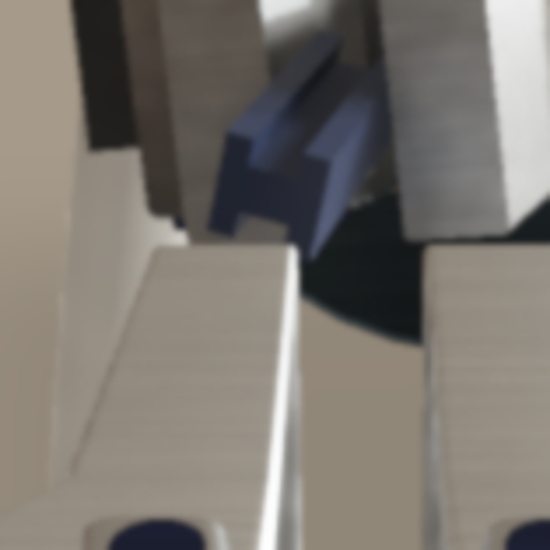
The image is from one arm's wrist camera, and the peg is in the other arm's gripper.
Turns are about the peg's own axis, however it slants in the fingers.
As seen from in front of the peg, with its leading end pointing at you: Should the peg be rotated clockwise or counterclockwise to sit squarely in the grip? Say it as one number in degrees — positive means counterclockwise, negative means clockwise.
20.7
